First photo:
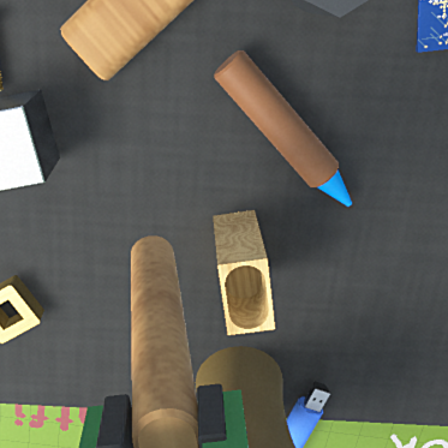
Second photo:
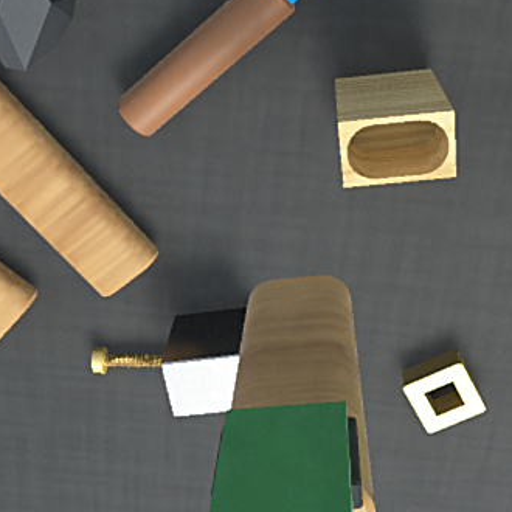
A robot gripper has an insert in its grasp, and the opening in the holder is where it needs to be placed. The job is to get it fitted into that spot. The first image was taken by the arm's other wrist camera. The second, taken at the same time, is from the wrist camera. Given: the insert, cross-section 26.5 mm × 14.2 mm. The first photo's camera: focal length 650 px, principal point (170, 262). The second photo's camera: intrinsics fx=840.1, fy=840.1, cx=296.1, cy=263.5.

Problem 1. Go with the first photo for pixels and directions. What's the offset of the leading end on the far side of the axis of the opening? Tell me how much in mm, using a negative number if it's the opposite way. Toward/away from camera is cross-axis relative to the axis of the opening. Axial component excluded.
-27
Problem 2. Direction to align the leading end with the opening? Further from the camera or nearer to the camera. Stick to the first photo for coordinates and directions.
Further
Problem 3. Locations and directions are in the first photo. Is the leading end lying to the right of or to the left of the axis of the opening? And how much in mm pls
Left, 32 mm
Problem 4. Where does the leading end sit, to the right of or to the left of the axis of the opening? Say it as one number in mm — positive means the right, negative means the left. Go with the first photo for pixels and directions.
-32
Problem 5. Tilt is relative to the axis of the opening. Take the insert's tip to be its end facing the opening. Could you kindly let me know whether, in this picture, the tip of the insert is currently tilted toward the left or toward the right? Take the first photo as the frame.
The tip is tilted toward the left.
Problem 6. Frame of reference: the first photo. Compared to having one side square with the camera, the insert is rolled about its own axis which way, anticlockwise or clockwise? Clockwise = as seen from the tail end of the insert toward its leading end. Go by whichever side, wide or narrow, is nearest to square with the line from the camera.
Anticlockwise
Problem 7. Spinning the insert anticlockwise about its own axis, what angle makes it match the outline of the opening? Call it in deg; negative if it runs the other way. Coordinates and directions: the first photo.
+0.4
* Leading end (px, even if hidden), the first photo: (155, 270)
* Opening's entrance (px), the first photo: (247, 297)
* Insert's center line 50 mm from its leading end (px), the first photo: (162, 355)
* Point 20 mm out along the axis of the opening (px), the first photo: (251, 324)
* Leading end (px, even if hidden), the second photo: (299, 300)
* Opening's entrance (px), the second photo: (397, 150)
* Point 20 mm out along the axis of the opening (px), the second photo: (404, 174)
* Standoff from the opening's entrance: 27 mm
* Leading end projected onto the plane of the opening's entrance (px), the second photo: (301, 257)
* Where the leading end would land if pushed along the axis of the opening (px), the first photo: (158, 238)
